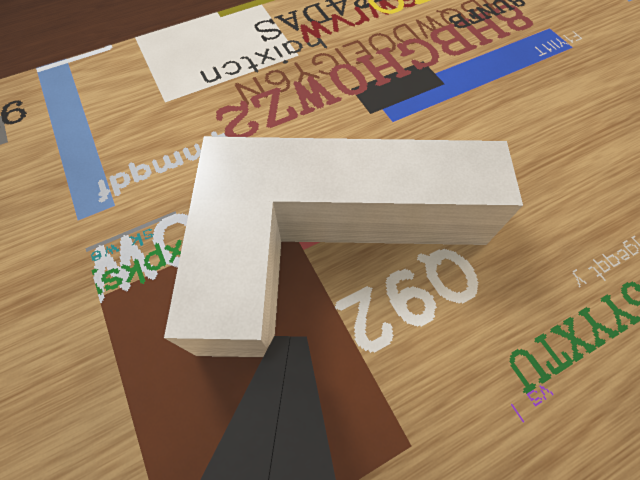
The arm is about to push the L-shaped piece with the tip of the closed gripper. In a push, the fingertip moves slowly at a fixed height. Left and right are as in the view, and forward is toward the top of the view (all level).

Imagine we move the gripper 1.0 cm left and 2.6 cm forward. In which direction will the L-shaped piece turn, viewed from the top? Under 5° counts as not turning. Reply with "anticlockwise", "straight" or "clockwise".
clockwise

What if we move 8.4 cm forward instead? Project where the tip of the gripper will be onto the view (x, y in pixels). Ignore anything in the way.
[297, 148]

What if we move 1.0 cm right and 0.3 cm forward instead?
[321, 337]
